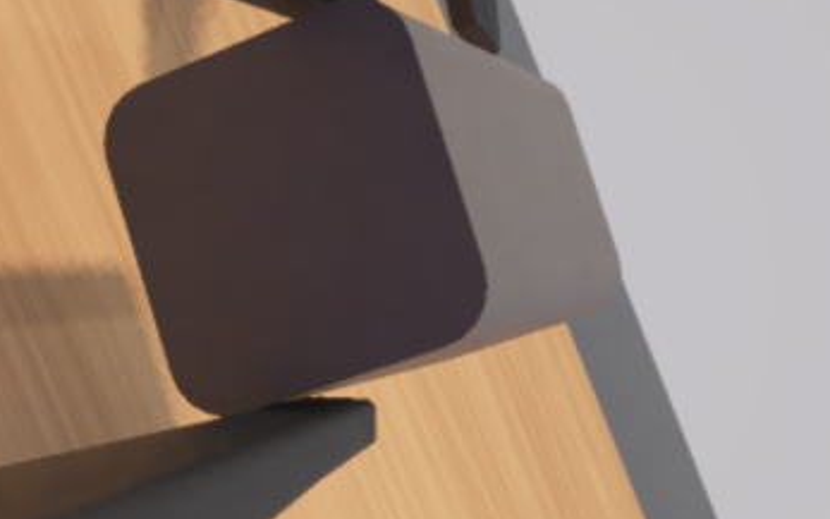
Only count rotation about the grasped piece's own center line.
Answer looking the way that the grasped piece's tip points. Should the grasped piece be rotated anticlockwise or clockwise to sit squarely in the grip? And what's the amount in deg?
19 degrees clockwise

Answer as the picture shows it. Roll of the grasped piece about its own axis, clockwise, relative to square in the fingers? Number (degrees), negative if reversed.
-19

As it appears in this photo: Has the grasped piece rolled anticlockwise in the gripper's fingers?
yes

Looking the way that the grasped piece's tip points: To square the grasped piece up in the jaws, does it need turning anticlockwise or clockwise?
clockwise
